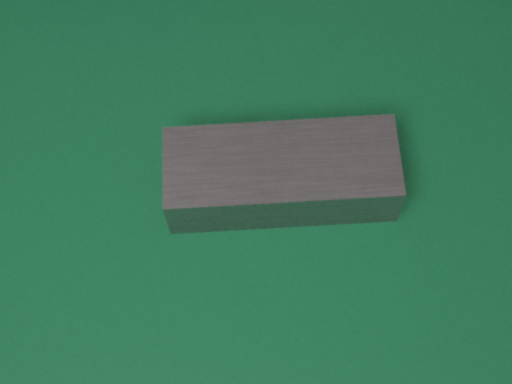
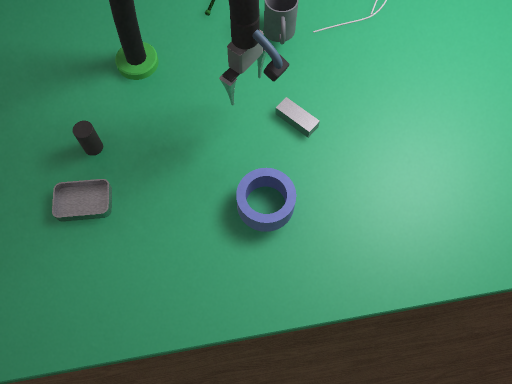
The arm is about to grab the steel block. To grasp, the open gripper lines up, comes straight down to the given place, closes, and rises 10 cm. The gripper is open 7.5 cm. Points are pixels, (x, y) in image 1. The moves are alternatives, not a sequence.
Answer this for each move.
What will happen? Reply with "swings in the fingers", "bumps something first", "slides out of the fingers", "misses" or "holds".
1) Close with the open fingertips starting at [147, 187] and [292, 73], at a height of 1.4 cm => slides out of the fingers
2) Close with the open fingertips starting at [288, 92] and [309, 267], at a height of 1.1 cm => holds
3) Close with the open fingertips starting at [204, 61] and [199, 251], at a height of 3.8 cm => misses
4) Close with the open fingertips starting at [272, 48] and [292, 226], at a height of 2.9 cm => misses
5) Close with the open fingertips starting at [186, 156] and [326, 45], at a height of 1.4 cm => bumps something first
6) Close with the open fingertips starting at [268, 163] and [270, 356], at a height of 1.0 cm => bumps something first
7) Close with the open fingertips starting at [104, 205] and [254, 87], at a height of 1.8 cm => slides out of the fingers
